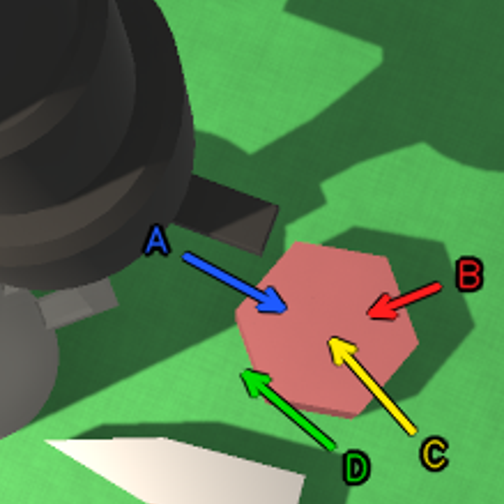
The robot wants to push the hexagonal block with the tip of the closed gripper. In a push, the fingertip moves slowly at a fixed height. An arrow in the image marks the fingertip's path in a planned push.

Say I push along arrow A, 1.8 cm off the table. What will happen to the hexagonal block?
It slides along with almost no turn.
